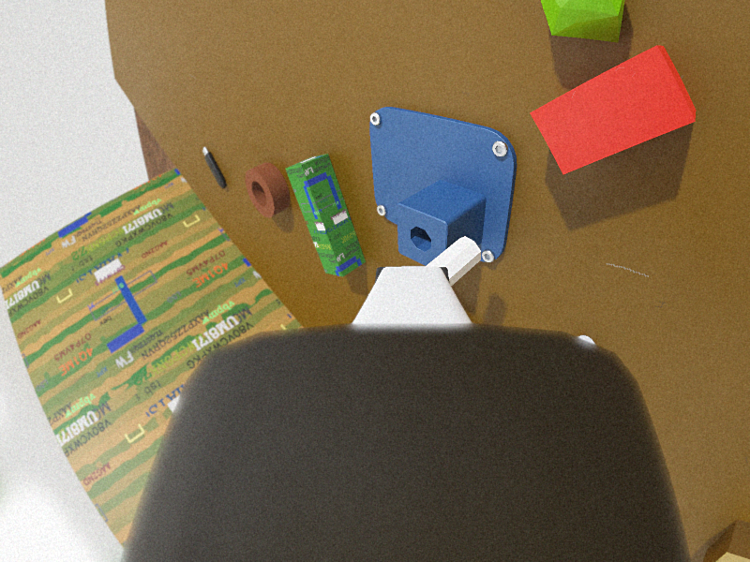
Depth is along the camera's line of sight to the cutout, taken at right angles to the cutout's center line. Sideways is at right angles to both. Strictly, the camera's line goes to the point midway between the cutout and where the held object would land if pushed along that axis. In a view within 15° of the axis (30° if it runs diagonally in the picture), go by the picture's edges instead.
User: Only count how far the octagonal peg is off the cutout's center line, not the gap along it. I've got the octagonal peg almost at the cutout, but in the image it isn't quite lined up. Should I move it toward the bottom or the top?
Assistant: top
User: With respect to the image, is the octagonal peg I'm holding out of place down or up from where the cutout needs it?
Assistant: down
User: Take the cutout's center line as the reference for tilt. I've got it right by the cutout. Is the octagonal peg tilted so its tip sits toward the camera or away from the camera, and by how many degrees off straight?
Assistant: Tip toward the camera, 13°
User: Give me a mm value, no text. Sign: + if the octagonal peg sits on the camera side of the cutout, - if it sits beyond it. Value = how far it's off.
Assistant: 18.4
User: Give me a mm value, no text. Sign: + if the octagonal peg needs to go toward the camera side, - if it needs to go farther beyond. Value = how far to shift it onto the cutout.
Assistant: -18.4
